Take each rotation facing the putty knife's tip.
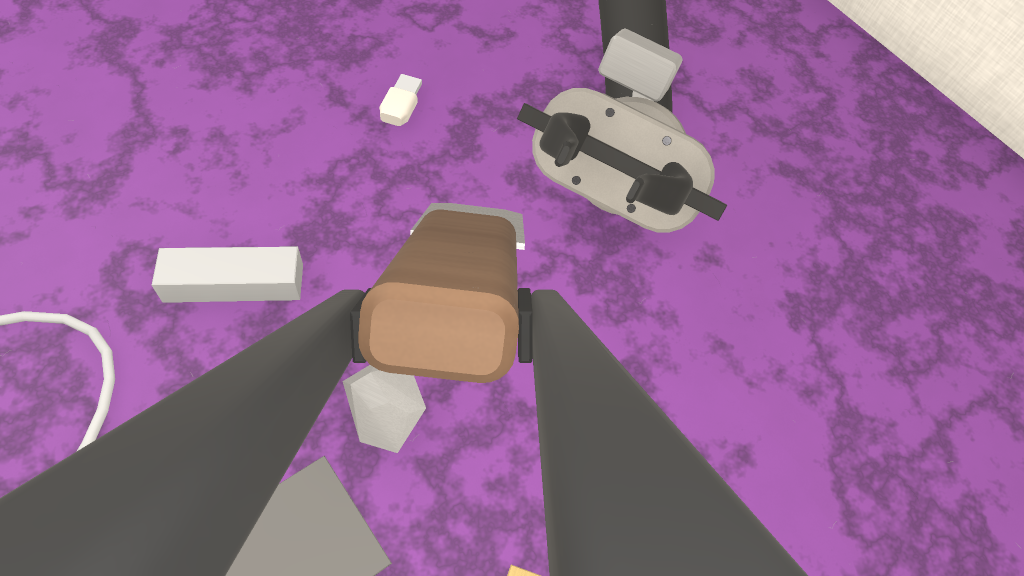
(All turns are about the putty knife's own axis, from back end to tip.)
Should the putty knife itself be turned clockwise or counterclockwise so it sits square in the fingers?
Clockwise
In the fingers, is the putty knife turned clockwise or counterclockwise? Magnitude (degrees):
Counterclockwise, 6.9°
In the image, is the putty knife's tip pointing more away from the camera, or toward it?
Away
